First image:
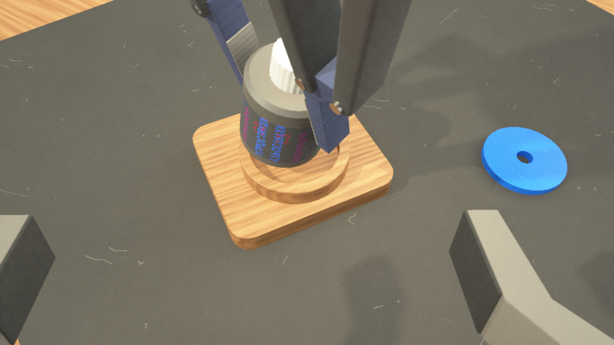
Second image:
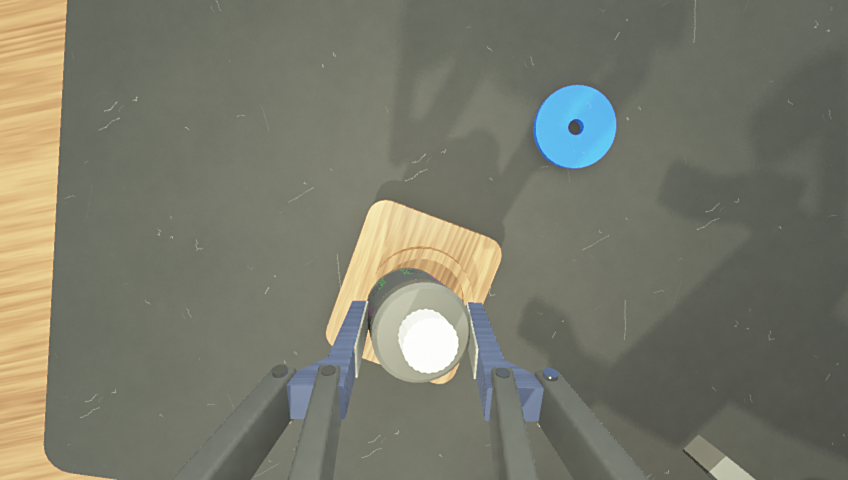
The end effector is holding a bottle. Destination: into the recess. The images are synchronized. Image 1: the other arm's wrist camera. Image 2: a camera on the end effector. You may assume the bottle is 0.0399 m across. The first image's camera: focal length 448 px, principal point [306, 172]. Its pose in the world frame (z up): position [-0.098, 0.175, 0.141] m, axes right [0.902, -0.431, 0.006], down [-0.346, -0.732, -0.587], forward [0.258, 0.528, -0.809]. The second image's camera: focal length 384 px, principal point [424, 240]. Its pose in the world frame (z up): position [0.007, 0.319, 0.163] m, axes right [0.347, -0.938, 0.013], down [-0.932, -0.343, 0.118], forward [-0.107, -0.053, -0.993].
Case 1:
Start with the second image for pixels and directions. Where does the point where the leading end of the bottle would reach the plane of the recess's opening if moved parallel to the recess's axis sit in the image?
[406, 304]

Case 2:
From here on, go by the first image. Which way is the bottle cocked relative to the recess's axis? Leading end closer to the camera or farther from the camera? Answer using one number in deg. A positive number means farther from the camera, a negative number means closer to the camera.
+7

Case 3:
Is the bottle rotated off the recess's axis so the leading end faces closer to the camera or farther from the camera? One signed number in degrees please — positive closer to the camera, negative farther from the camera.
-7

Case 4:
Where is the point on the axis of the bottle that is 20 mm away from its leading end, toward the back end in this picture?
[287, 107]

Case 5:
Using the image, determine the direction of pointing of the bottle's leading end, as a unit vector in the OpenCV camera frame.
[-0.17, 0.49, 0.86]

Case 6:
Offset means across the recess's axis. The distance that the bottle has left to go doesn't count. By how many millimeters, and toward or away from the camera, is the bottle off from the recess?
4 mm away from the camera.

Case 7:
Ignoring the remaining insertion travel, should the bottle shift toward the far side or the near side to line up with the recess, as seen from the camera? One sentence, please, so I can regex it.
It should shift toward the near side.

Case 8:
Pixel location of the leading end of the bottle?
[281, 133]

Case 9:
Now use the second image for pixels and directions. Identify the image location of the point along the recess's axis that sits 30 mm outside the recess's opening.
[421, 320]

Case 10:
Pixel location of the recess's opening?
[420, 301]

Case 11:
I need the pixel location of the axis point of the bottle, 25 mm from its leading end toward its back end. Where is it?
[415, 322]

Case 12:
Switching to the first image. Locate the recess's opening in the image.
[294, 146]

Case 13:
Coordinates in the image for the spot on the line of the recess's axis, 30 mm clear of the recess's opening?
[293, 101]

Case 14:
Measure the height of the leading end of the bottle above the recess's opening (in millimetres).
5

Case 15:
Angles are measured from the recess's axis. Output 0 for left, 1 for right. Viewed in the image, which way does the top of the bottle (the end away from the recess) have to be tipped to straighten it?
0

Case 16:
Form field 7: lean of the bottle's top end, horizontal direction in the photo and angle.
Right, 9°

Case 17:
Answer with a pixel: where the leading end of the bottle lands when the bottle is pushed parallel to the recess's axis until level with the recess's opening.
[281, 140]

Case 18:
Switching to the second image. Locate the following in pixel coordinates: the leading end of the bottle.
[406, 307]
